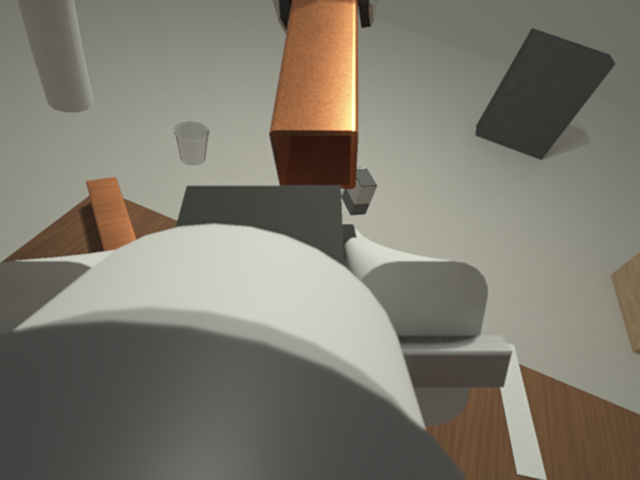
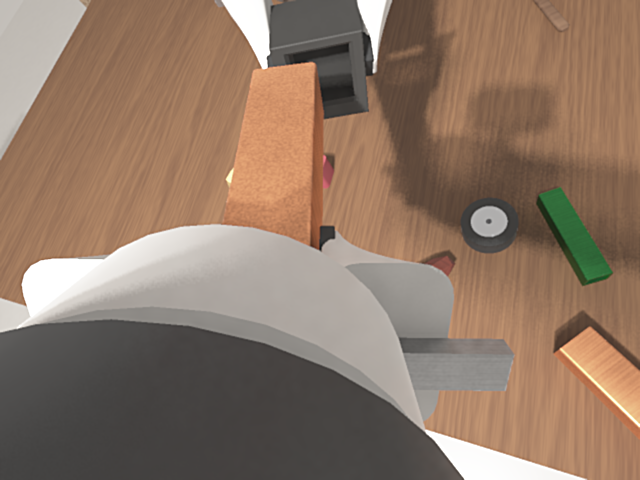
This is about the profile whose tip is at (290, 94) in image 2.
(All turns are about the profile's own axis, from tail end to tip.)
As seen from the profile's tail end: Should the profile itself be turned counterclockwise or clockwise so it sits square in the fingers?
clockwise
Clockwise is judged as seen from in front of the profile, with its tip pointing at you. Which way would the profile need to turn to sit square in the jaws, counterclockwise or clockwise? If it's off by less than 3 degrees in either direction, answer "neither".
counterclockwise
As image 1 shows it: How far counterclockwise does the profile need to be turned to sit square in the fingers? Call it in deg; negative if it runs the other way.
8
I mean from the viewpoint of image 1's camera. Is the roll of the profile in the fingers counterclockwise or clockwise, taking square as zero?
clockwise
